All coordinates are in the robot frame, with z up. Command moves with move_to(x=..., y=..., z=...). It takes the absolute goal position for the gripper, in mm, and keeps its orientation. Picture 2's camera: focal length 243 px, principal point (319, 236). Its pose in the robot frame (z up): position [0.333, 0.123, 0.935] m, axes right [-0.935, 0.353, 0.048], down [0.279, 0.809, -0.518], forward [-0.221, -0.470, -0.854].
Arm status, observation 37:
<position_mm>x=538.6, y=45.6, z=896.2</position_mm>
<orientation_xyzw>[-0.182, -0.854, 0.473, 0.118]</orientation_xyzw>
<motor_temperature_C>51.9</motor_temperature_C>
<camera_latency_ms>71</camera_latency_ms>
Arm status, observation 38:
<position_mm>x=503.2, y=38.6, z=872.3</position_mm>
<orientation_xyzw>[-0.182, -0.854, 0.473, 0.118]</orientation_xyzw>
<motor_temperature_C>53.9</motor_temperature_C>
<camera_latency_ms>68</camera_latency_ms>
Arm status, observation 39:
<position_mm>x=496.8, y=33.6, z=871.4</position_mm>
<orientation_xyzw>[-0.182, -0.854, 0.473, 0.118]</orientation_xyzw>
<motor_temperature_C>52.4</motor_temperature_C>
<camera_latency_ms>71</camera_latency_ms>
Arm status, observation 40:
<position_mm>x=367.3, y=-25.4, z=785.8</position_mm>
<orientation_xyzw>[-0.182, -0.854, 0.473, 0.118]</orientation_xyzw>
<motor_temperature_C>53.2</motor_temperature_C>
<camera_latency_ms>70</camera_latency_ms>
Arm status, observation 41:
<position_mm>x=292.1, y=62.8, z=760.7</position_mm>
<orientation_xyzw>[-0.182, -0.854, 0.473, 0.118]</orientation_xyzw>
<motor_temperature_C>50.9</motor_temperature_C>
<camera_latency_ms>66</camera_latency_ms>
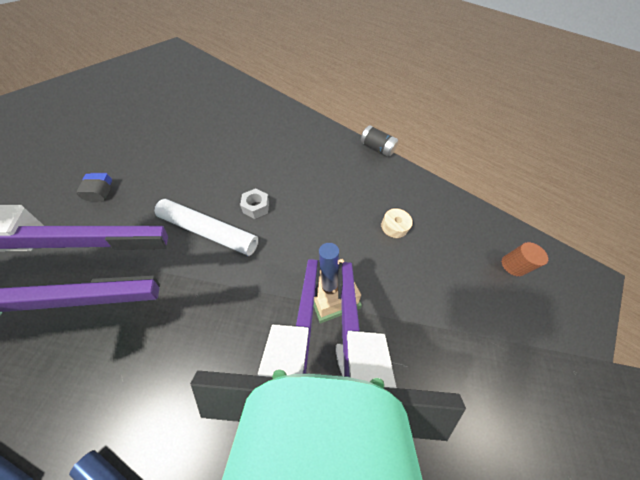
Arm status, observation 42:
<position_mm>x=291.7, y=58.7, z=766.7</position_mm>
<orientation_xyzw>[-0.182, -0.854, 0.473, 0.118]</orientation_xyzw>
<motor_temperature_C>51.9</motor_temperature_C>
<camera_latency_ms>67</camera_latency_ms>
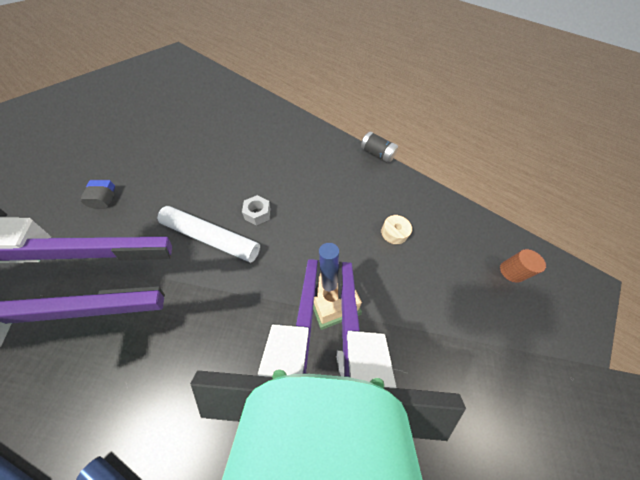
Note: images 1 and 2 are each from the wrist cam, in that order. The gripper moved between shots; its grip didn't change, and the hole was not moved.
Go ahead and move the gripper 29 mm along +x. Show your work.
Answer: Now at x=291.7, y=58.7, z=766.7
Move by x=29.0, y=0.0, z=0.0
x: 291.7 + 29.0 = 320.7
y: 58.7 + 0.0 = 58.7
z: 766.7 + 0.0 = 766.7
Answer: move_to(x=320.7, y=58.7, z=766.7)
